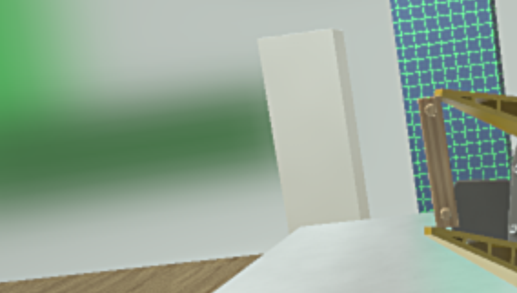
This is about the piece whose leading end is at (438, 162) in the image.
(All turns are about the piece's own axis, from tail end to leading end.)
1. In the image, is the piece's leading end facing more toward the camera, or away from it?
Toward
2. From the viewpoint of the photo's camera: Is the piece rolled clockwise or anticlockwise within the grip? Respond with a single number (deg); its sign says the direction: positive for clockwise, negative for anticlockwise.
-13
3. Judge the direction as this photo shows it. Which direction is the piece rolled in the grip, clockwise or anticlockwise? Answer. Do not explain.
Anticlockwise
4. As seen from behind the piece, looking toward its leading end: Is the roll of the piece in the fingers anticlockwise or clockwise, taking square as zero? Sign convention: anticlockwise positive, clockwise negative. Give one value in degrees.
-13
